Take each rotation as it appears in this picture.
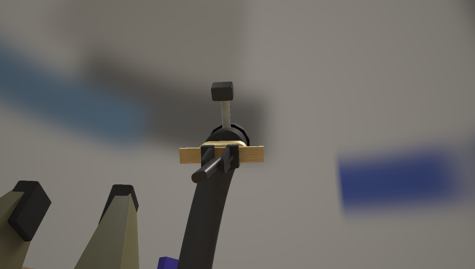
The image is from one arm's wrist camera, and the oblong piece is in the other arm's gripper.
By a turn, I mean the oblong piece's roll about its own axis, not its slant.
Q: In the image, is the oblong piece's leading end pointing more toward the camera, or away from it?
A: toward

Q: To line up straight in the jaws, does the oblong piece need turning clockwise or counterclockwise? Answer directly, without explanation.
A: clockwise
